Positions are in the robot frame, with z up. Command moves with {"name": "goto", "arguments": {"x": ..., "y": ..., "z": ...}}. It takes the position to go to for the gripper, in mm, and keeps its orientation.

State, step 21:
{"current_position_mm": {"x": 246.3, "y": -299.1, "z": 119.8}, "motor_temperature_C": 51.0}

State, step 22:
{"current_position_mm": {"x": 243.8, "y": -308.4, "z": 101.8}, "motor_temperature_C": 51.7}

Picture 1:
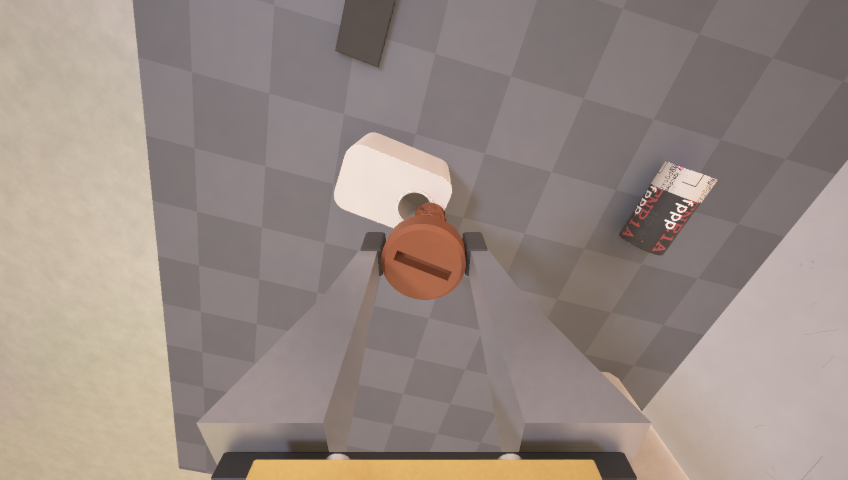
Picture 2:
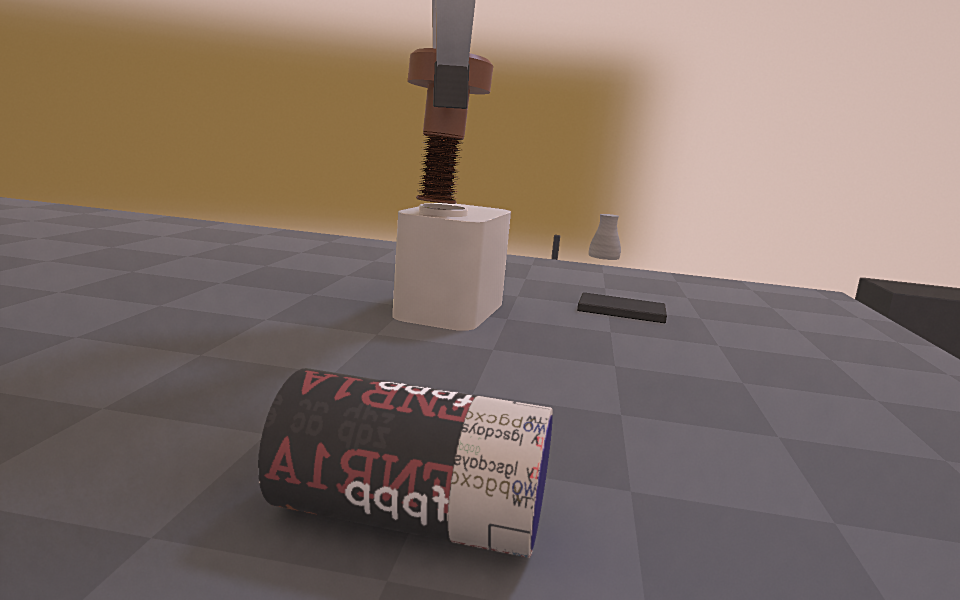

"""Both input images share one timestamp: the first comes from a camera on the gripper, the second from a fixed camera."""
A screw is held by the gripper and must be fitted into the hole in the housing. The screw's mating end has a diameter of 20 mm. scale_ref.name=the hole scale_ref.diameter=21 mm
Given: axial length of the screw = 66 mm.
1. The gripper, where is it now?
{"x": 243.8, "y": -308.4, "z": 101.8}
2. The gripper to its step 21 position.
{"name": "goto", "arguments": {"x": 246.3, "y": -299.1, "z": 119.8}}
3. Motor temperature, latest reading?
51.7 C
